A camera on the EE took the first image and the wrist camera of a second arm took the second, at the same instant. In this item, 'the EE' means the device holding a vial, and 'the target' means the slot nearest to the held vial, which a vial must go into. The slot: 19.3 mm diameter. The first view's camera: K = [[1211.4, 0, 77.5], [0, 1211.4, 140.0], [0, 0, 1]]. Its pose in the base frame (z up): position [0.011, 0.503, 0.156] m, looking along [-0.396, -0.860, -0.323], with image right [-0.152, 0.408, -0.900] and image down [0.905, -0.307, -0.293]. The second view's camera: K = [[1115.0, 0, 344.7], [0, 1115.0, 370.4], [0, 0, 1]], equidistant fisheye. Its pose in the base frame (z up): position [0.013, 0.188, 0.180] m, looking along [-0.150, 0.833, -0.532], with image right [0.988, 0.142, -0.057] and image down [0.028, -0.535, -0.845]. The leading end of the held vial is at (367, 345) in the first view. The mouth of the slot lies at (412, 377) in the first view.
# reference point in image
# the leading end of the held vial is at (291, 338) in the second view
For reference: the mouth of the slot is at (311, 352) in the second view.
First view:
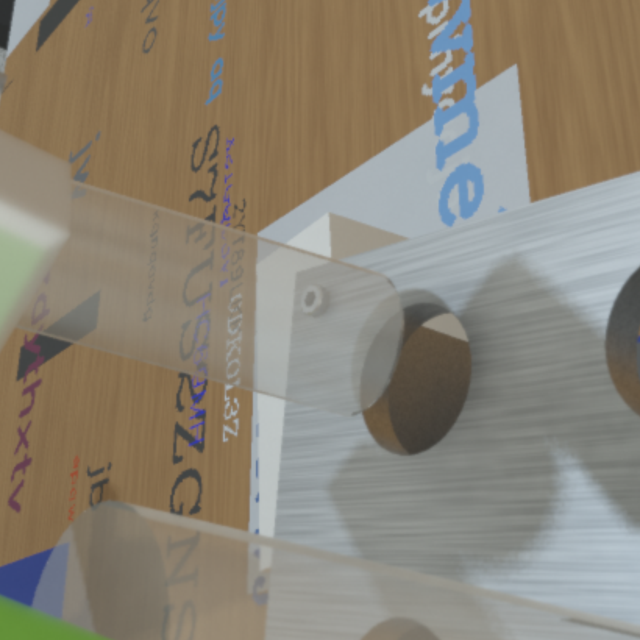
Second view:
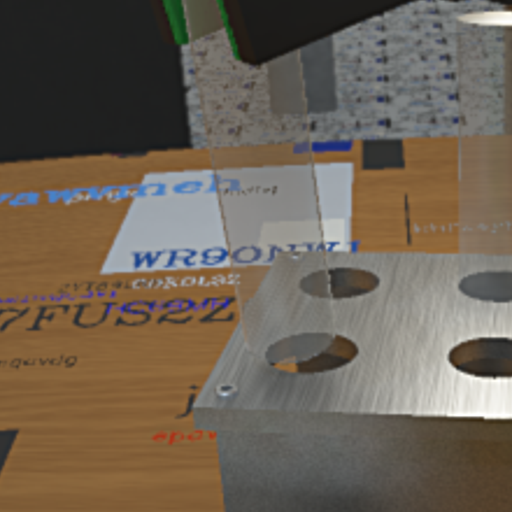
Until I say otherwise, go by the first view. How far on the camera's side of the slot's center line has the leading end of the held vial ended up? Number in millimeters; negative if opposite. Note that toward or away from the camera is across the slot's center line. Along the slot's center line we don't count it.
-4.4
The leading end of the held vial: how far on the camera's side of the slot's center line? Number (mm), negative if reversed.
-4.4
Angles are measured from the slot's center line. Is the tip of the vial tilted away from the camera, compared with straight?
No
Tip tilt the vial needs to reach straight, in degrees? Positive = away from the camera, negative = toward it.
+11°
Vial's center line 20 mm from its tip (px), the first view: (224, 304)
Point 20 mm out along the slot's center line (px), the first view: (286, 336)
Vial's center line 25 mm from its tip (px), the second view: (274, 233)
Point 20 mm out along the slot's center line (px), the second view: (306, 262)
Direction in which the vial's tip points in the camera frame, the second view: [0.10, 0.79, 0.61]
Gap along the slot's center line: 4.6 mm
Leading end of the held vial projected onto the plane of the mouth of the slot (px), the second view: (292, 359)
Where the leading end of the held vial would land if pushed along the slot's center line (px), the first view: (394, 354)
